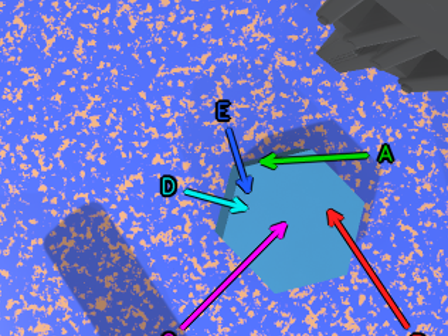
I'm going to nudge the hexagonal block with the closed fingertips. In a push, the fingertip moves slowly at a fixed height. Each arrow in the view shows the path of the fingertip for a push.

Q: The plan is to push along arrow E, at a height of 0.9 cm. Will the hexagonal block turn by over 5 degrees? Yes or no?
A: Yes
